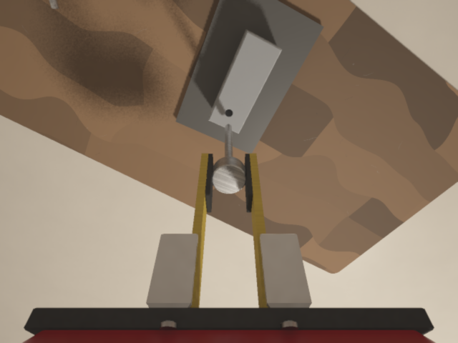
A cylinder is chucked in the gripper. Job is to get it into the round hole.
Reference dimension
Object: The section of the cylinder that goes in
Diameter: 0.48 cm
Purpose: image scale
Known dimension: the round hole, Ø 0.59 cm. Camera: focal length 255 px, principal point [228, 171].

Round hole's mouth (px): [228, 113]
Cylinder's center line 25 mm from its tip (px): [228, 140]
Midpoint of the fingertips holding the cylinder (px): [229, 162]
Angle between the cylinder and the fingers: 14 degrees
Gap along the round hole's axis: 9.5 mm
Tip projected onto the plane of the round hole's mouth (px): [228, 122]
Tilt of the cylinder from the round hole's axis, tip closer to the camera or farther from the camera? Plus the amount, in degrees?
1 degree farther
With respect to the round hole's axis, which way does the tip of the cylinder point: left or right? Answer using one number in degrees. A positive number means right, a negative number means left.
-2
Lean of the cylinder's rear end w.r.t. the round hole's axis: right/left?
Right
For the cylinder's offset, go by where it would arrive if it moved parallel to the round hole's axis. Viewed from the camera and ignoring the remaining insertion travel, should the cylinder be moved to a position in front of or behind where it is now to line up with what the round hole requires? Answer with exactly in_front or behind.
in_front
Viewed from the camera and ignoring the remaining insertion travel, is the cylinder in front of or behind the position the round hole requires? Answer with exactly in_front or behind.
behind
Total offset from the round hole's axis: 7.2 mm
